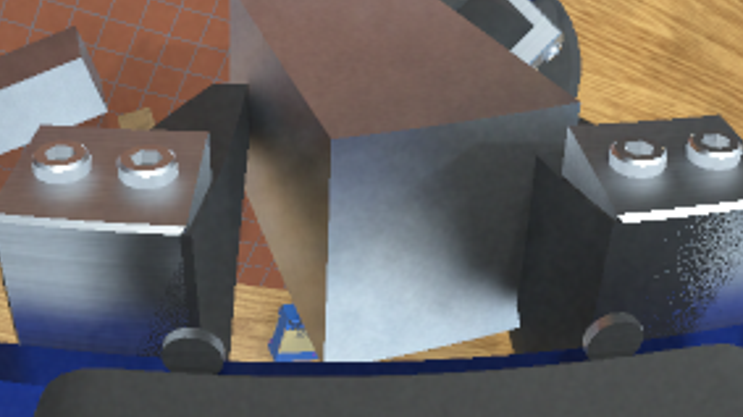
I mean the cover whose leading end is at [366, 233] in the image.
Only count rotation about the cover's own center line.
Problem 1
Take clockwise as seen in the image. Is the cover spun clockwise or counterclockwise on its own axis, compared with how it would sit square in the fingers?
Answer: Counterclockwise
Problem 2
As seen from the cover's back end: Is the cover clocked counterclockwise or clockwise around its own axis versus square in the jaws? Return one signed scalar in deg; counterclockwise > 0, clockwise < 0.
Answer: 16
